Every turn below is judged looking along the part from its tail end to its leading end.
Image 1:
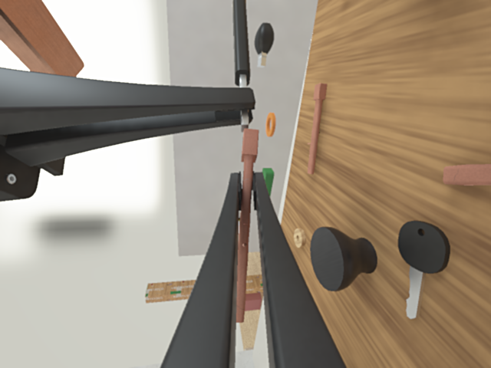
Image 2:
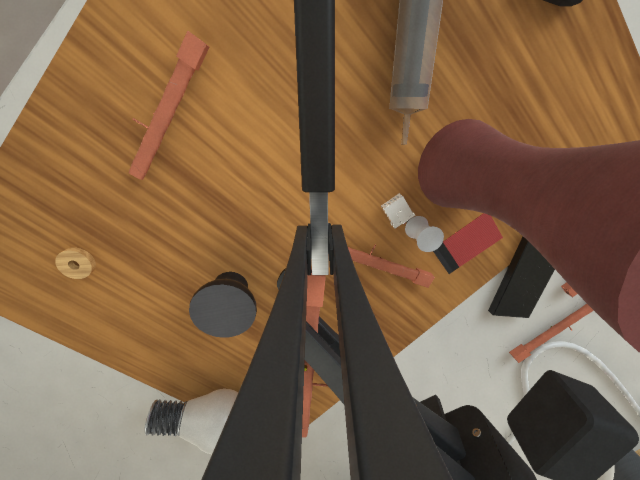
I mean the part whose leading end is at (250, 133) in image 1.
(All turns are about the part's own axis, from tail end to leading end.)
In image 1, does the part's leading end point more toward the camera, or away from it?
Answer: away

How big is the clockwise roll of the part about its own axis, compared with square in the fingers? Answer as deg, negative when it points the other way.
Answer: 5

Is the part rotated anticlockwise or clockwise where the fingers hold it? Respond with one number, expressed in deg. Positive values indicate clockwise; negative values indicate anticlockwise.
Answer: 5

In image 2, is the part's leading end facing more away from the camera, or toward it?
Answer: toward
